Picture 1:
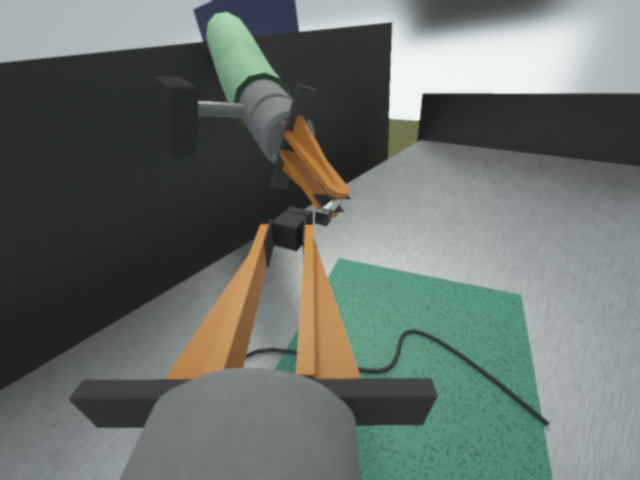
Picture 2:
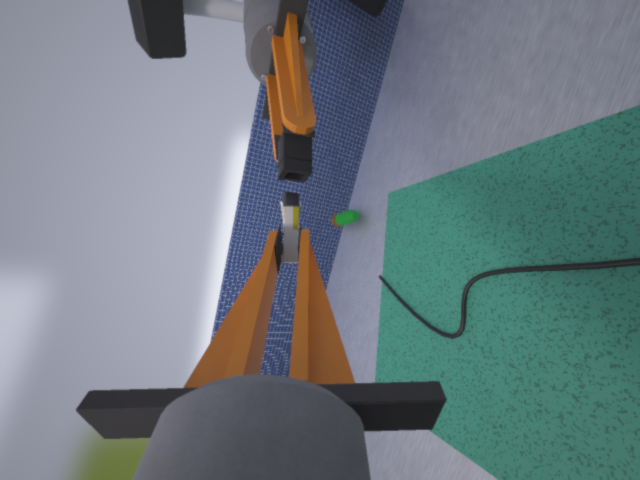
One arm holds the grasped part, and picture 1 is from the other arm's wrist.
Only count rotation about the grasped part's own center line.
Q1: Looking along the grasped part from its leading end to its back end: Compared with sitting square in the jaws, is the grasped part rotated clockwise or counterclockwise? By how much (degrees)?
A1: 15 deg counterclockwise
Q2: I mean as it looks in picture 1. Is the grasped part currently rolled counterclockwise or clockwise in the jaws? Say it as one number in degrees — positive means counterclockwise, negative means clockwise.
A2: 15
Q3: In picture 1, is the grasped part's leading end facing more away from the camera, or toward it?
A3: Toward
